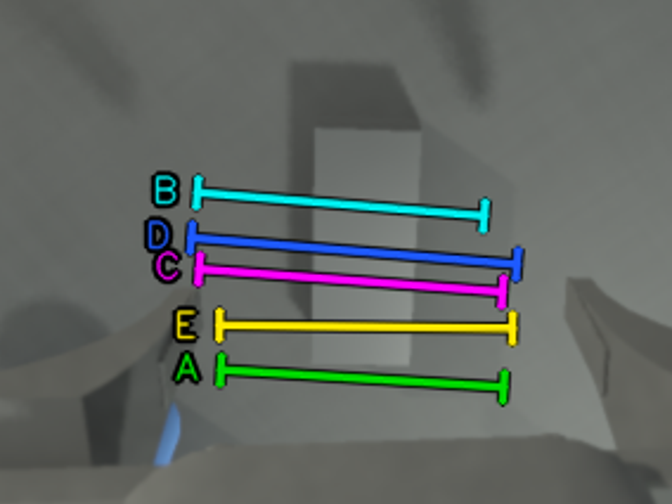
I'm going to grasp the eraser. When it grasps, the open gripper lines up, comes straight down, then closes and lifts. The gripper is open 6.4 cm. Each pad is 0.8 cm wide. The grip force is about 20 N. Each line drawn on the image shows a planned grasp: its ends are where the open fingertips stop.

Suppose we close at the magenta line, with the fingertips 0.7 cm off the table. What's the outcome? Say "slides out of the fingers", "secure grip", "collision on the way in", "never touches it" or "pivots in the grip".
secure grip
